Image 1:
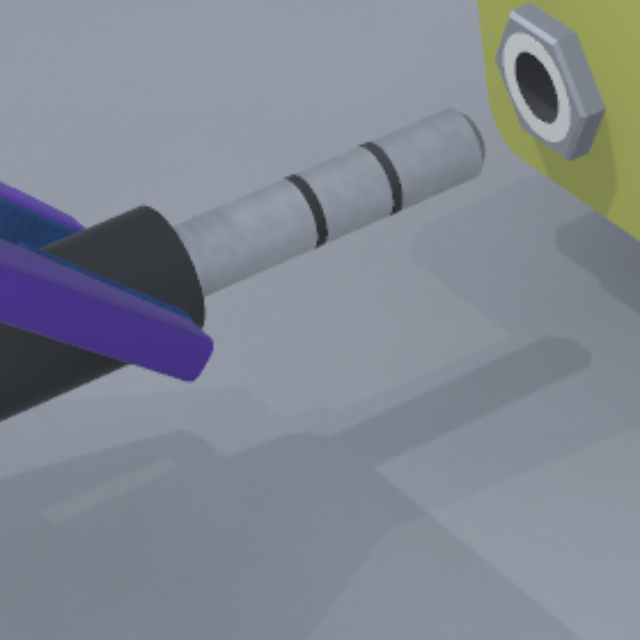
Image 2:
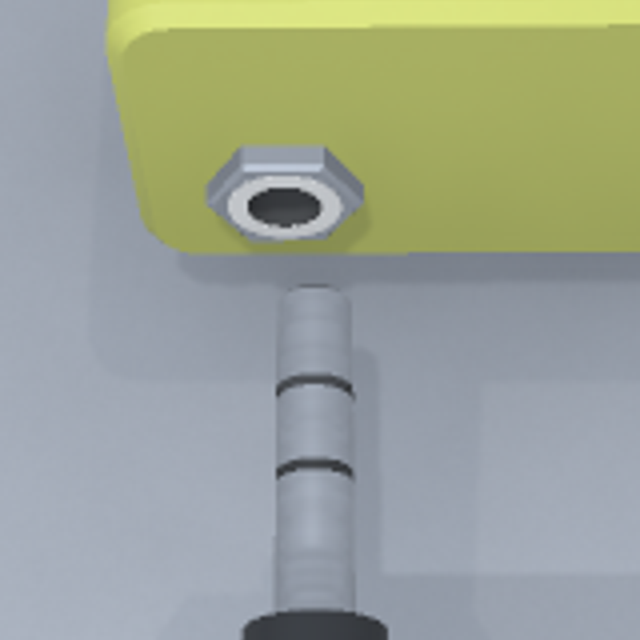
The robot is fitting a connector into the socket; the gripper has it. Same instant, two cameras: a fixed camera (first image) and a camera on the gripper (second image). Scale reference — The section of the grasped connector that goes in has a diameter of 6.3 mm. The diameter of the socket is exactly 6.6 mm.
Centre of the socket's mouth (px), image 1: (537, 87)
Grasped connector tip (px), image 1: (470, 139)
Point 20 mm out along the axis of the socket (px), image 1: (341, 172)
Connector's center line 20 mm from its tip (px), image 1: (270, 225)
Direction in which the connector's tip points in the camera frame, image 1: [0.80, -0.41, 0.44]
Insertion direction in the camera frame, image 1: [0.80, -0.41, 0.44]
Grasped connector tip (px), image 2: (314, 296)
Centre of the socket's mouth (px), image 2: (284, 207)
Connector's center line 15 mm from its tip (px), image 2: (314, 456)
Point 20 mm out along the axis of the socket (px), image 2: (283, 414)
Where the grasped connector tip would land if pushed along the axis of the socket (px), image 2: (314, 209)
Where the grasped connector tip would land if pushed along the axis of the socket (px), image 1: (554, 102)
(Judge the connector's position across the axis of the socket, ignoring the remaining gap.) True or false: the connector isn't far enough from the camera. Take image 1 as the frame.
True
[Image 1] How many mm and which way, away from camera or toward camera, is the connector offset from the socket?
1.9 mm toward the camera.
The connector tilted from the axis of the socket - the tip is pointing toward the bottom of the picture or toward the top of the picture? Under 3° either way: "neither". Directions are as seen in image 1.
neither
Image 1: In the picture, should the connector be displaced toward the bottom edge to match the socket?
No
